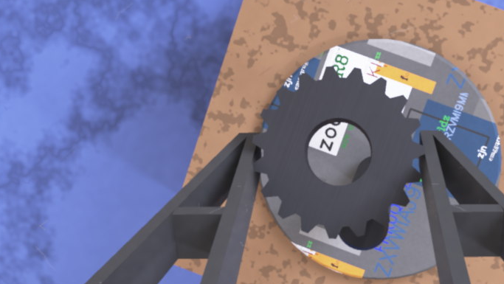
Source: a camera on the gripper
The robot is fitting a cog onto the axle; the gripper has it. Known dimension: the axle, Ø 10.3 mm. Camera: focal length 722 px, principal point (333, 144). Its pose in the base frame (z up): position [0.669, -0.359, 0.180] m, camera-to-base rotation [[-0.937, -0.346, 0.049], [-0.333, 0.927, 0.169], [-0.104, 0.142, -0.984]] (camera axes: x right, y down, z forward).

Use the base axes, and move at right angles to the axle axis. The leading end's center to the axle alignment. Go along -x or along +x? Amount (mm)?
-x, 8.6 mm
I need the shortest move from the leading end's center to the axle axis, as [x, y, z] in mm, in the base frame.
[-8.6, 13.7, 0.0]
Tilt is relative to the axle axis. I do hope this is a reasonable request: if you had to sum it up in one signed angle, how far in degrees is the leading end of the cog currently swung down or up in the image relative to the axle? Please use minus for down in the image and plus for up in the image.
-12°
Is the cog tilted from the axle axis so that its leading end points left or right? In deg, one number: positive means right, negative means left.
-4
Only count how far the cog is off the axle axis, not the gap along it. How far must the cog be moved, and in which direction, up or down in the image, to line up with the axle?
15.8 mm down
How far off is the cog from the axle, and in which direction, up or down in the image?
15.8 mm up
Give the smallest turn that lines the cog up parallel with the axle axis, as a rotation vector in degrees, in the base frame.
[-12, 0, 0]
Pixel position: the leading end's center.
(339, 153)
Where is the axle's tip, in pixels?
(362, 226)
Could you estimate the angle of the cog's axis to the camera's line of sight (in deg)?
3 degrees
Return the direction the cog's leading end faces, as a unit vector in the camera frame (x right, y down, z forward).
[0.03, 0.06, 1.00]
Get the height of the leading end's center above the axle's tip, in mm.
10.2 mm
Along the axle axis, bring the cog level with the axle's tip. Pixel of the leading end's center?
(344, 145)
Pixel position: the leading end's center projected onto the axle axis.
(358, 240)
